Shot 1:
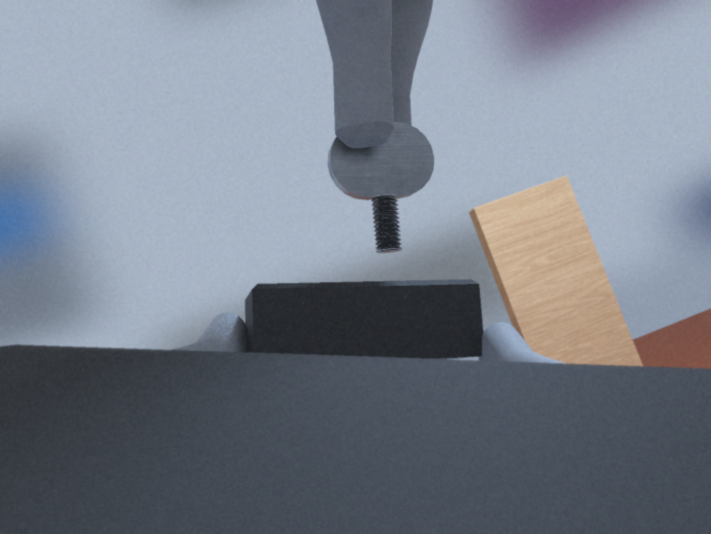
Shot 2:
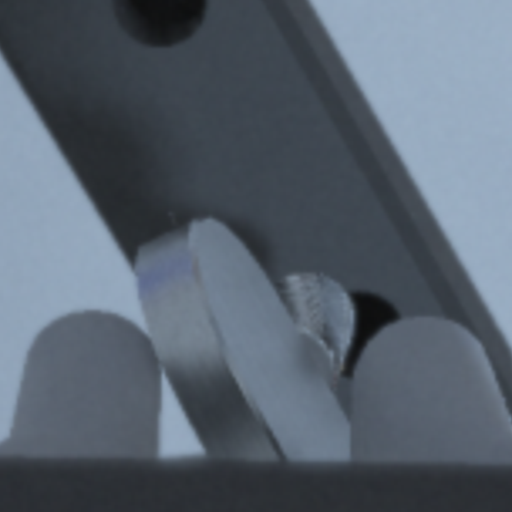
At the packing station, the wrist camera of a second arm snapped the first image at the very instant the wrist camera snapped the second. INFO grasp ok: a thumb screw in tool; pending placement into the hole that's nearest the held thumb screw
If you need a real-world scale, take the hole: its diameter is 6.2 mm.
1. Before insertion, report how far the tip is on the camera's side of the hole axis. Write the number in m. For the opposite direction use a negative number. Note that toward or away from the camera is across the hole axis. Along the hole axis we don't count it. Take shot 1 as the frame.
0.0024
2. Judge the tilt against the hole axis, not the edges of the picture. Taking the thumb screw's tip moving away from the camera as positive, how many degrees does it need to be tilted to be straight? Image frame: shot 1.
-5°
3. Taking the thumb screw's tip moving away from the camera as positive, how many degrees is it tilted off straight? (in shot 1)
5°
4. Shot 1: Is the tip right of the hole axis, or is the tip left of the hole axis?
left
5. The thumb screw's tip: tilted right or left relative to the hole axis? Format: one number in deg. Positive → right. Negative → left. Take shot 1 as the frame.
1
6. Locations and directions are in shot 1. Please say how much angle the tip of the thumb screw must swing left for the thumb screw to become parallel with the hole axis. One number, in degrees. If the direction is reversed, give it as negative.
1
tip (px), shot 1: (389, 251)
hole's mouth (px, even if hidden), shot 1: (410, 286)
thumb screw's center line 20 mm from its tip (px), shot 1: (381, 161)
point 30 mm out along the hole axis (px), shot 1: (401, 155)
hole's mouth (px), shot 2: (358, 335)
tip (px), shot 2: (308, 315)
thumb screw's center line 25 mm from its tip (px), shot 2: (260, 446)
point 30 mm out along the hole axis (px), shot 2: (359, 496)
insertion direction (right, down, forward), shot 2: [0.00, -0.23, 0.97]
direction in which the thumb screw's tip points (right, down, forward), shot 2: [0.09, -0.22, 0.97]
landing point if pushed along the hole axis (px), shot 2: (310, 281)
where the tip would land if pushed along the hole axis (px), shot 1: (391, 286)
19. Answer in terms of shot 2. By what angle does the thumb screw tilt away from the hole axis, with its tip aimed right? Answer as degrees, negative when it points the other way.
5
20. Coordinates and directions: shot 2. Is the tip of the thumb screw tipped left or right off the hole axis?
right
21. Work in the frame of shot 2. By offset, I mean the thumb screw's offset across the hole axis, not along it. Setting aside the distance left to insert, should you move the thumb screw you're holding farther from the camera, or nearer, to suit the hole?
Farther
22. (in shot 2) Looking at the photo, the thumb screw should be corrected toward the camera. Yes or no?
No
